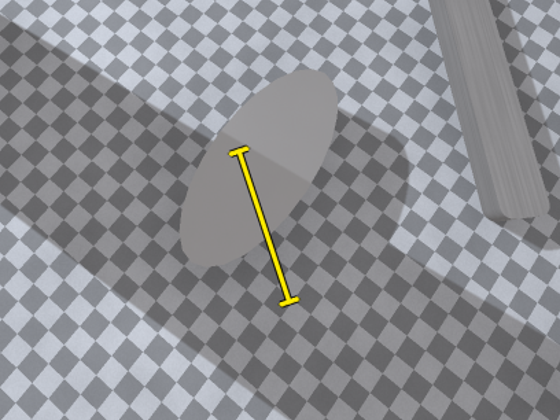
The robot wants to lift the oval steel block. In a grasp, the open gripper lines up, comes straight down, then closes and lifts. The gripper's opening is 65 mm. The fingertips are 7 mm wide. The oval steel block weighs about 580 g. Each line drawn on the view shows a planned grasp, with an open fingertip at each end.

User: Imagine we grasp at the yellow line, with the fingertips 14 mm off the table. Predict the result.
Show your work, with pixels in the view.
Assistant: Open fingertips: (238, 151) and (289, 301)
Way in: a finger hits the oval steel block at (245, 142).
Answer: A finger hits the oval steel block on the way in.
